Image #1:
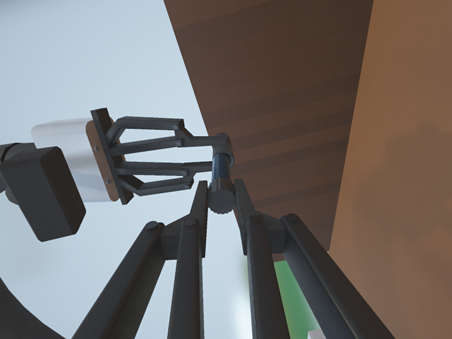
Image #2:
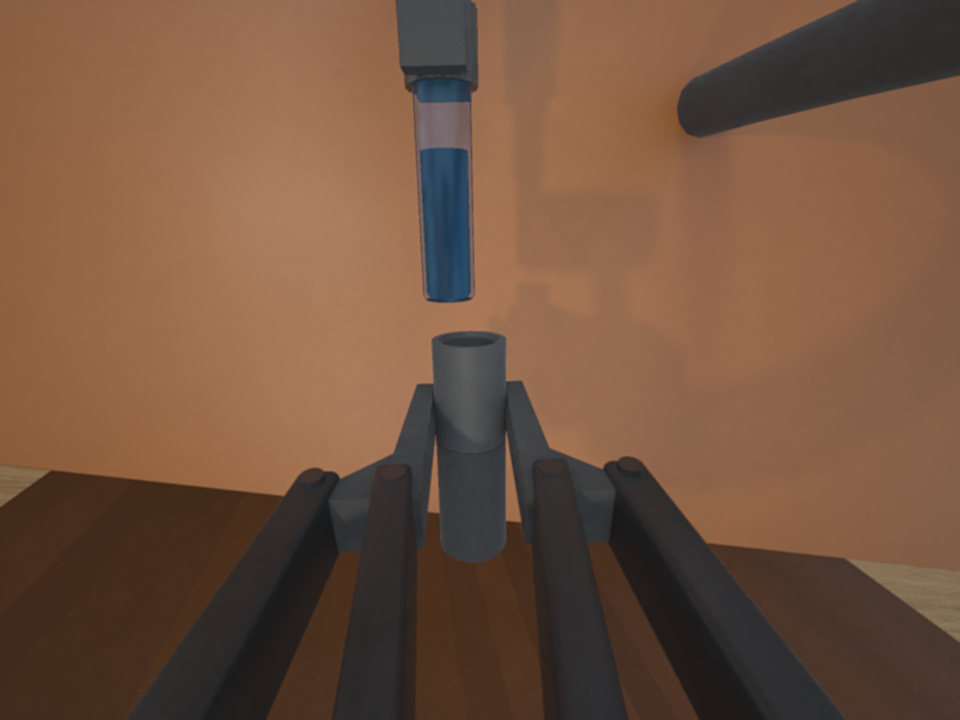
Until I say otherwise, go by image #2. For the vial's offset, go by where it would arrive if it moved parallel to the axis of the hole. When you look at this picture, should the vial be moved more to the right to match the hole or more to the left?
right
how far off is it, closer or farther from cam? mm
closer, 2.1 mm
